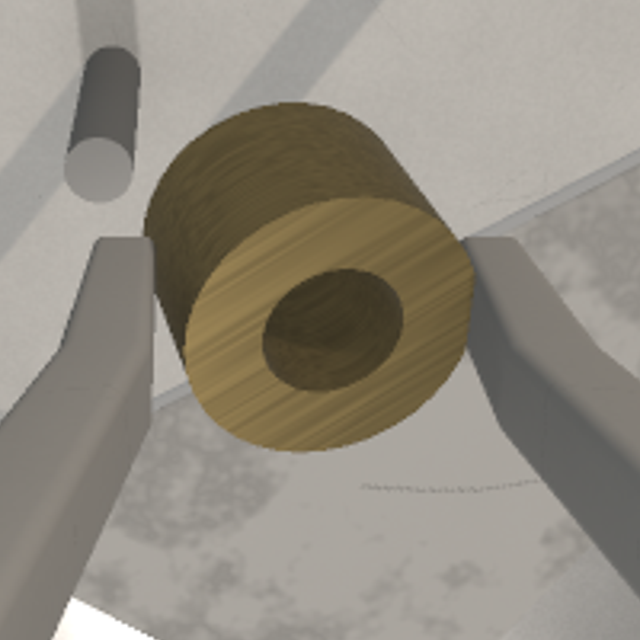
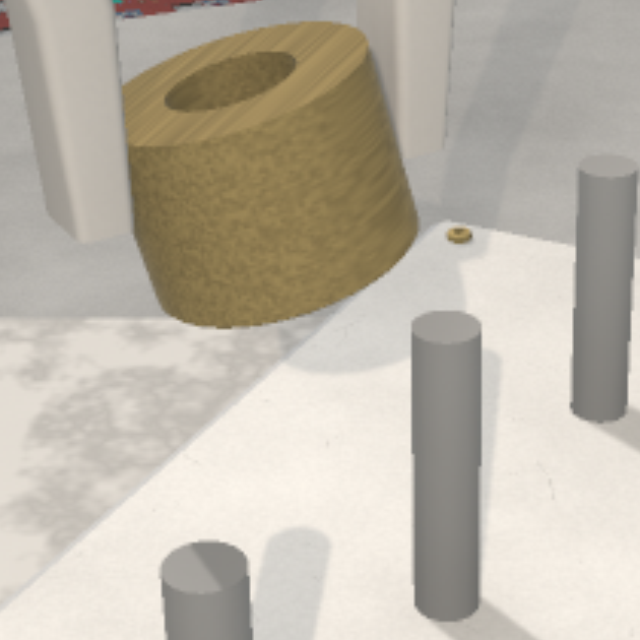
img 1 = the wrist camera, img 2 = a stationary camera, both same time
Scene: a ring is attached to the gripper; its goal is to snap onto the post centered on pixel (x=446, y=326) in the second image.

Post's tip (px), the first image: (98, 170)
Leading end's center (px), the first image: (274, 225)
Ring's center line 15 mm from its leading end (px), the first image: (316, 301)
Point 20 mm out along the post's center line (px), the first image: (88, 241)
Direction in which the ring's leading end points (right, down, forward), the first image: [-0.21, -0.53, 0.82]
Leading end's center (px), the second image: (287, 256)
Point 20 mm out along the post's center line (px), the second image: (445, 162)
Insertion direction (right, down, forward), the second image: [0.04, 0.90, 0.43]
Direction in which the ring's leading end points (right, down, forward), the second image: [0.28, 0.87, 0.41]
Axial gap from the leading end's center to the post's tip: 13.6 mm
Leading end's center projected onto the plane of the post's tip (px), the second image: (292, 369)
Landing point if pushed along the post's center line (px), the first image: (266, 179)

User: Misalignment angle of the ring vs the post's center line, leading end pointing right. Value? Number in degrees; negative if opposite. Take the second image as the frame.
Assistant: 14

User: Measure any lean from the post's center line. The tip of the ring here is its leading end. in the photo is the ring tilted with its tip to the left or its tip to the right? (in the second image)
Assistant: right

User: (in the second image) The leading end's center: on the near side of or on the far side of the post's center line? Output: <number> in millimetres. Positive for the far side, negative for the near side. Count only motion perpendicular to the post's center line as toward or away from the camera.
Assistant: -9.1

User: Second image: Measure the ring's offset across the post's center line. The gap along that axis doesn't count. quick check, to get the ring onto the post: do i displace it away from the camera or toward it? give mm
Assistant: away from the camera, 9.1 mm

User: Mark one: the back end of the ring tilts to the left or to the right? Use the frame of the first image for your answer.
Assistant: right
